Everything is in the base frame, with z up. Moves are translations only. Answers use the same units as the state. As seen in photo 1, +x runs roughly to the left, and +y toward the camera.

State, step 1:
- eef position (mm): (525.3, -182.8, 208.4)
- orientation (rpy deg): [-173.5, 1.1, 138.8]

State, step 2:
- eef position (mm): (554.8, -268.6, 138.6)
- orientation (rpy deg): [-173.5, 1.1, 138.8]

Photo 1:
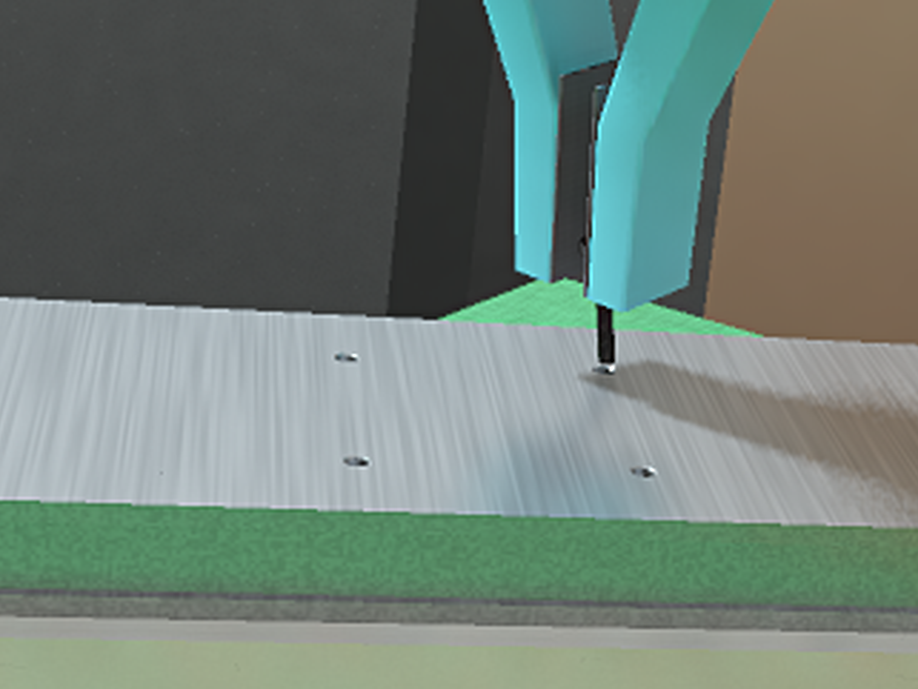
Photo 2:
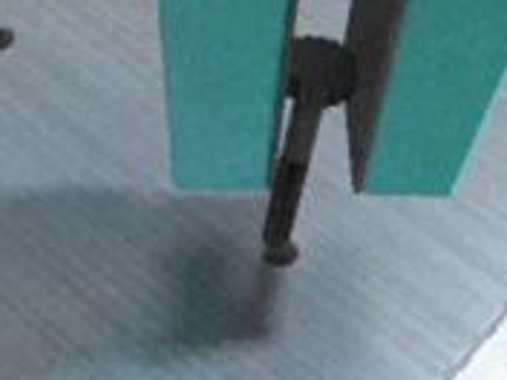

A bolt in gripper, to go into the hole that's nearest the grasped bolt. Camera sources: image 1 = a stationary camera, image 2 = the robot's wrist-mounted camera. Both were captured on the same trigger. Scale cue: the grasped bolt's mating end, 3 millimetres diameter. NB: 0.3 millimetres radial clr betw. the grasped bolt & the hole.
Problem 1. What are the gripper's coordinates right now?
(554.8, -268.6, 138.6)
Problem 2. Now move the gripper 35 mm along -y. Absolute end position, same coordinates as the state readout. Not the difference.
(554.8, -303.6, 138.6)
